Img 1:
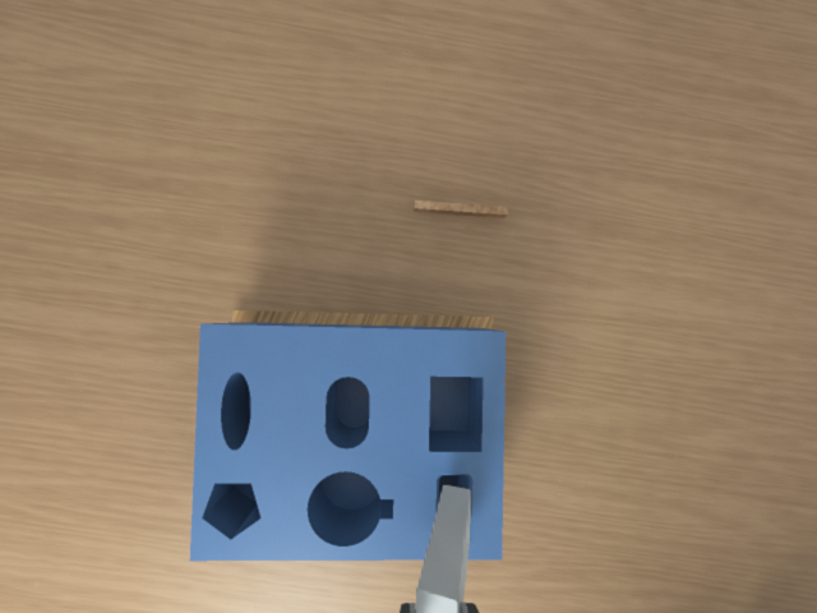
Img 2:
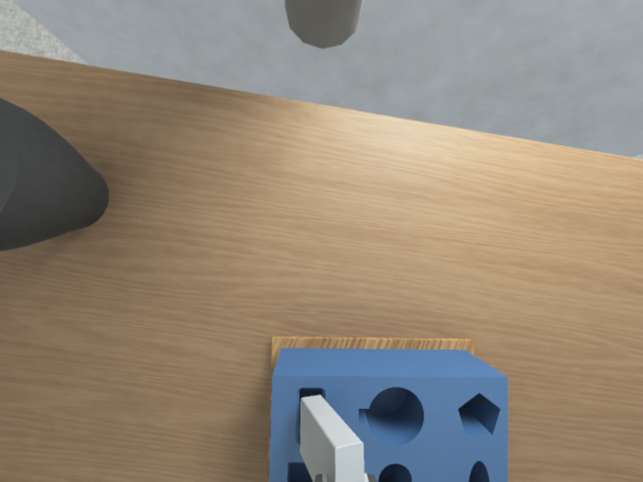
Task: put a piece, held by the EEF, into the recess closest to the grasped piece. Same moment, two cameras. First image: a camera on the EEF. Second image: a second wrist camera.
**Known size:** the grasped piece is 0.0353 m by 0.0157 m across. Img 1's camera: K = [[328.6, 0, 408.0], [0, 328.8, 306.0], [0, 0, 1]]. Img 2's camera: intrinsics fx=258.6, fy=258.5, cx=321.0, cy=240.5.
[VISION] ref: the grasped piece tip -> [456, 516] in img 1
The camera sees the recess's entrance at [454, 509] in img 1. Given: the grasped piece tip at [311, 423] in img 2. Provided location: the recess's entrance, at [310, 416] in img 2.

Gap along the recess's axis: 7.4 mm
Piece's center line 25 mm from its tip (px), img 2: [323, 443]
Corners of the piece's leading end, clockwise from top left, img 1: [442, 484], [471, 489], [469, 548], [441, 541]
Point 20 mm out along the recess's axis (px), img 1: [461, 531]
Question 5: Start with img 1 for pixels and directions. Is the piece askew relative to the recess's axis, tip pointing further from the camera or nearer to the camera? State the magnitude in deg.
Nearer, 3 deg
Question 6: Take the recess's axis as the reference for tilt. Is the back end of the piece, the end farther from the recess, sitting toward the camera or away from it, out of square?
Away from it
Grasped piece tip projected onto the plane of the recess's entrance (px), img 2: [311, 416]
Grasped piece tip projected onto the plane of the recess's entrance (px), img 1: [453, 508]
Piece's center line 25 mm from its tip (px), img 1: [449, 553]
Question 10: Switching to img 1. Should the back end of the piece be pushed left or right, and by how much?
Right, 19°
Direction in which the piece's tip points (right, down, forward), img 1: [0.26, -0.11, 0.96]
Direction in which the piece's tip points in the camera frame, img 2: [-0.34, 0.17, 0.93]
